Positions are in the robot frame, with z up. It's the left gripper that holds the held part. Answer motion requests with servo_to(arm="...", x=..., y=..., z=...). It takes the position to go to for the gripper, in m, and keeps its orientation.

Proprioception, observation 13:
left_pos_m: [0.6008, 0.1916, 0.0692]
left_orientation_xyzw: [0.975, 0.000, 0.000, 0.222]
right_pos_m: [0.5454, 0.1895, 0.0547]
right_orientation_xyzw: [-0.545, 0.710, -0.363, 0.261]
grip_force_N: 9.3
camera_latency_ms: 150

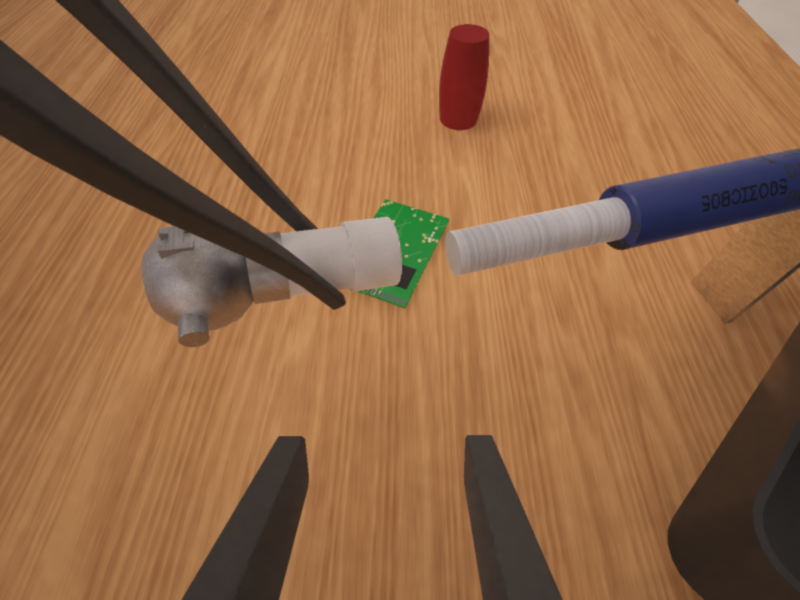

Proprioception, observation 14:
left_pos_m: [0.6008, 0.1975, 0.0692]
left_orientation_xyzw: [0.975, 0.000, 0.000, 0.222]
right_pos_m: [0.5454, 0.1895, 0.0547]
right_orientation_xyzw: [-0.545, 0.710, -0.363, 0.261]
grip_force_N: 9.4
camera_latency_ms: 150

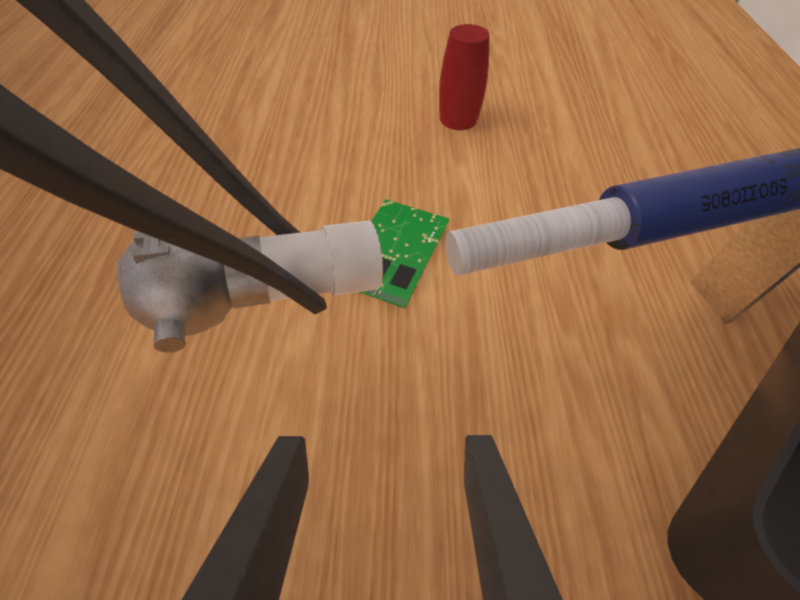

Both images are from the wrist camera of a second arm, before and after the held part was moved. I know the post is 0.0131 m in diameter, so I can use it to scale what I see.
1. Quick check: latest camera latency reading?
150 ms

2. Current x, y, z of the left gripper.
[0.6008, 0.1975, 0.0692]

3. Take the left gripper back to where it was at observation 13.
servo_to(arm="left", x=0.6008, y=0.1916, z=0.0692)

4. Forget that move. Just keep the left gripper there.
servo_to(arm="left", x=0.6008, y=0.1975, z=0.0692)
